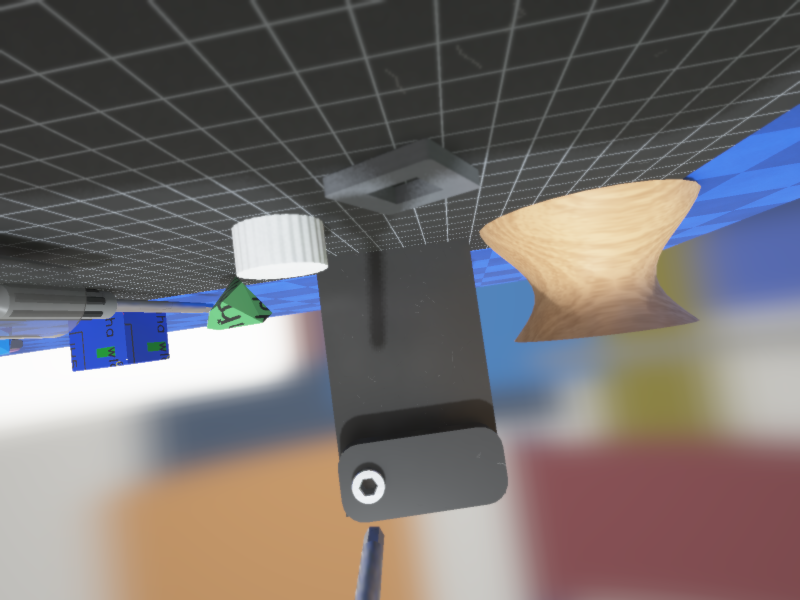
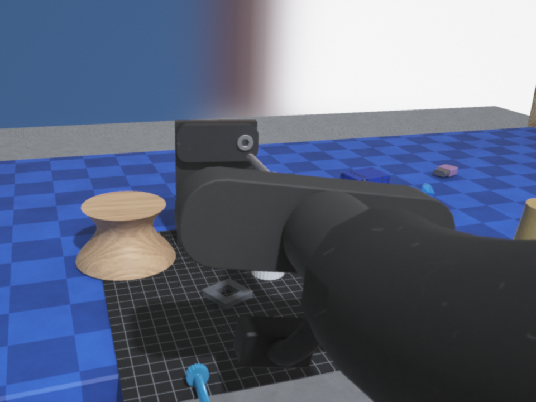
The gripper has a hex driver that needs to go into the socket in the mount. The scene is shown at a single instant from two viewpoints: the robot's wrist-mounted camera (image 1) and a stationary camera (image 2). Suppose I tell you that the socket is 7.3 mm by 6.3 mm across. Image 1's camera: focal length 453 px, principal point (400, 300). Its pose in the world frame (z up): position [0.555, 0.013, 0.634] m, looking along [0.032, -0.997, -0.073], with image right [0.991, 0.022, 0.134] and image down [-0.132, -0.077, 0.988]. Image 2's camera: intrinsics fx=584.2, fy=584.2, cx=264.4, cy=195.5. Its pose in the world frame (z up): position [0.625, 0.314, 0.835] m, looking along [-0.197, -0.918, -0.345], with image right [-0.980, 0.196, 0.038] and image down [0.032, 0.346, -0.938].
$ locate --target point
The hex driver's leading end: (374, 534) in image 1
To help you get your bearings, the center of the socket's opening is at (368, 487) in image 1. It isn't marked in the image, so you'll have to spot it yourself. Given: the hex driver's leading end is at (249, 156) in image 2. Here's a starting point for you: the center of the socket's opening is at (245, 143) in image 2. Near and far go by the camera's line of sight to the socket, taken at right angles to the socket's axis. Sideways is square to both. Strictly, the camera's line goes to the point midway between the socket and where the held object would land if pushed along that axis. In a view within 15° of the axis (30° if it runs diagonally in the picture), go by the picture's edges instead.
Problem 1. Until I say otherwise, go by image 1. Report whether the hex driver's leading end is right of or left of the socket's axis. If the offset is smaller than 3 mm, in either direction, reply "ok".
Right

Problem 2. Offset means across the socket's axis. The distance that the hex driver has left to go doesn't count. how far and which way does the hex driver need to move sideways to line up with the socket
4 mm left

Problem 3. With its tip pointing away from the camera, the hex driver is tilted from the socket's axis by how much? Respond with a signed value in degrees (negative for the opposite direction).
-5

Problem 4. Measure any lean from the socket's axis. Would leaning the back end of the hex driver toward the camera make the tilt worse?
No
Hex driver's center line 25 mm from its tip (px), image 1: (369, 581)
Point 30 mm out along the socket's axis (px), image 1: (364, 514)
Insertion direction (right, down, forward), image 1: [-0.02, 0.08, 1.00]
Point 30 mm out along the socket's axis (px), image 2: (251, 152)
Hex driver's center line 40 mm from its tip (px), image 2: (260, 168)
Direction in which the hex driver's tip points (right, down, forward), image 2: [-0.23, -0.28, 0.93]
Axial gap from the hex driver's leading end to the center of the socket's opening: 46 mm
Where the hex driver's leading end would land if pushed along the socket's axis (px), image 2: (240, 142)
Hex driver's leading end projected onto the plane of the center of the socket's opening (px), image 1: (378, 487)

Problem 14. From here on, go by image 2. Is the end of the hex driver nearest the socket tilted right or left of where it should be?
left

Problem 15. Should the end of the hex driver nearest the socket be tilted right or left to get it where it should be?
right
